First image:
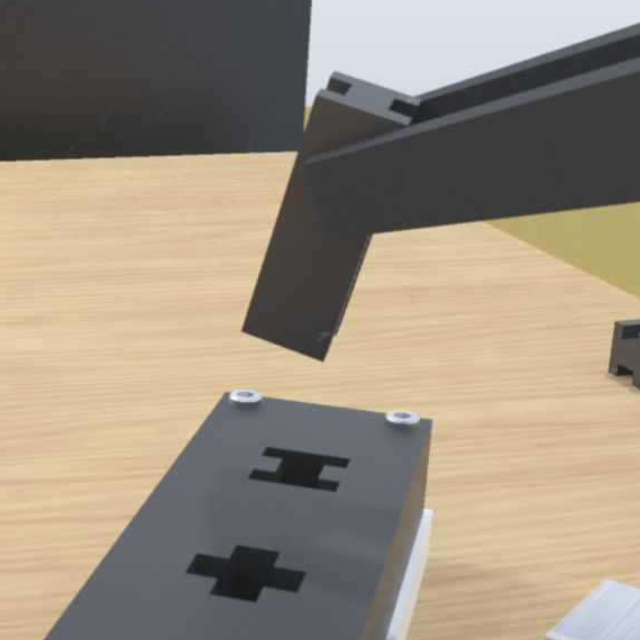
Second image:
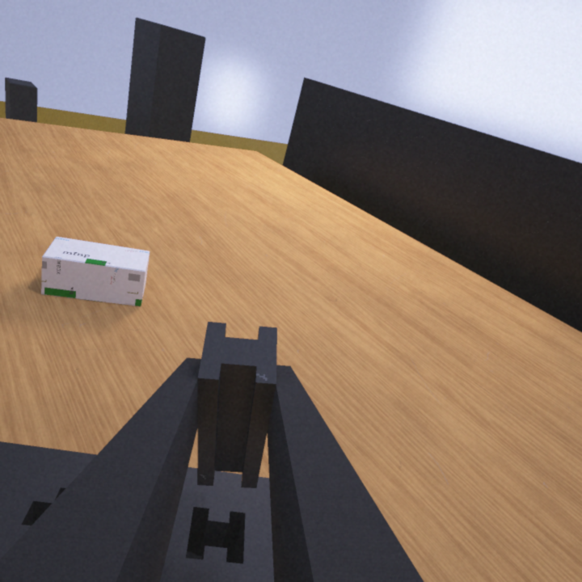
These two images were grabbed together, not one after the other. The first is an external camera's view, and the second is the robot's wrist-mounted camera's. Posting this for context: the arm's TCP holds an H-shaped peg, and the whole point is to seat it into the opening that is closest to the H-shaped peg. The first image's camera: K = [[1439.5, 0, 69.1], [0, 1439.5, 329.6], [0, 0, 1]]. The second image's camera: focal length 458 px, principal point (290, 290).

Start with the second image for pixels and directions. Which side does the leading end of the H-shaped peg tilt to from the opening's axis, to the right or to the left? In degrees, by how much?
5° right
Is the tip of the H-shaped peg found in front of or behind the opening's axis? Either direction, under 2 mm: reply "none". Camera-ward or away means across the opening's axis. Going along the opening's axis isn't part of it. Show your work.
The second image: leading end at (229, 459), opening at (217, 534)
The first image: leading end at (291, 329), opening at (299, 468)
Let g be the gap along the axis, d the offset away from the second image's camera, and s the offset to the right in the second image
s ≈ -2.2 mm
In the second image it looks 18.1 mm out along the axis: 0.58 g + 0.81 d + 0.01 s = 18.1
In the first image it looks 24.7 mm out along the axis: 0.92 g + 0.13 d + 0.38 s = 24.7
Solving: g = 27.4 mm, d = 2.8 mm
Final answer: behind
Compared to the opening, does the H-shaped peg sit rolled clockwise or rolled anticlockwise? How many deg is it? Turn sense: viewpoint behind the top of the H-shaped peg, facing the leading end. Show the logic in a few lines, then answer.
Across its leading end, its midline runs from (201, 457) to (257, 460)
Matched to the opening, that would run from (201, 457) to (257, 460)
So it's rolled about 0°
Final answer: 0°
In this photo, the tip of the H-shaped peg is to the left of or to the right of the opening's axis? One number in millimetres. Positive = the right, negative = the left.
-2.2
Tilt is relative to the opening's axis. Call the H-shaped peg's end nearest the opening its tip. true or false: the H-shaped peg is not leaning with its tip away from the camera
false
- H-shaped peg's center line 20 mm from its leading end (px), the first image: (324, 231)
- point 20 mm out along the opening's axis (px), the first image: (306, 367)
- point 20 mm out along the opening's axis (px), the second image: (230, 487)
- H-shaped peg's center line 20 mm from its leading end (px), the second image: (233, 418)
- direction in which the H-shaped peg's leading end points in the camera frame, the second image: [-0.14, 0.74, 0.66]
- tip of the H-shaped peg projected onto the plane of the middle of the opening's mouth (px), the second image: (212, 524)
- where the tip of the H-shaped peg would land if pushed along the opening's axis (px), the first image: (282, 469)
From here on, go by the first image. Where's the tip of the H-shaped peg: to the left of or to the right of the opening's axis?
left
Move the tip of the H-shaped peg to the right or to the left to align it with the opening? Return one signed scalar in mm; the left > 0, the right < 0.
-3.2
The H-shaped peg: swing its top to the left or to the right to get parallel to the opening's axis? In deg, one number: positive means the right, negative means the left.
-13
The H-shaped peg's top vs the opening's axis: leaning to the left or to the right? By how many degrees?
13° right
